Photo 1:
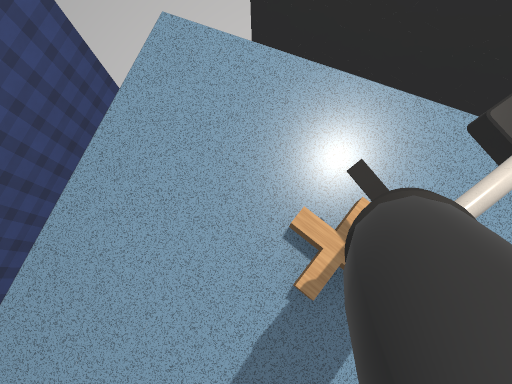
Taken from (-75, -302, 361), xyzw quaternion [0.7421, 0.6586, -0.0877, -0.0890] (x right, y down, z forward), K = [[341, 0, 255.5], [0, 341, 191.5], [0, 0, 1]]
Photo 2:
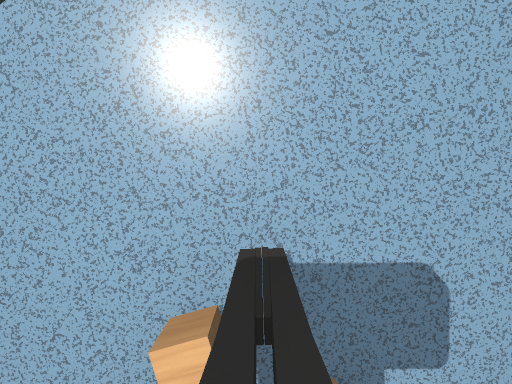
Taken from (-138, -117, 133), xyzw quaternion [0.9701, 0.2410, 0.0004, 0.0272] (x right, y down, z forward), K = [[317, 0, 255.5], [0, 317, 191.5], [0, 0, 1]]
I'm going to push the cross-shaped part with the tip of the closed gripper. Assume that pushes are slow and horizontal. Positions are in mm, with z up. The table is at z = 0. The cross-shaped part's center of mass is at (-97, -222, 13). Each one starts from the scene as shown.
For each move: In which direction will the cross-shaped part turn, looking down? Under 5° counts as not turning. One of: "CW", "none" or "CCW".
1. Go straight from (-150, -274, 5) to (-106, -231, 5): none
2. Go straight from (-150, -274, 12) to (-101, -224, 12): none
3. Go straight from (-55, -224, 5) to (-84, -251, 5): CW
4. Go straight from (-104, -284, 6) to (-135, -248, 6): CW
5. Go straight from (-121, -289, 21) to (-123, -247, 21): CW
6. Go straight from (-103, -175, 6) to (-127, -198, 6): CCW
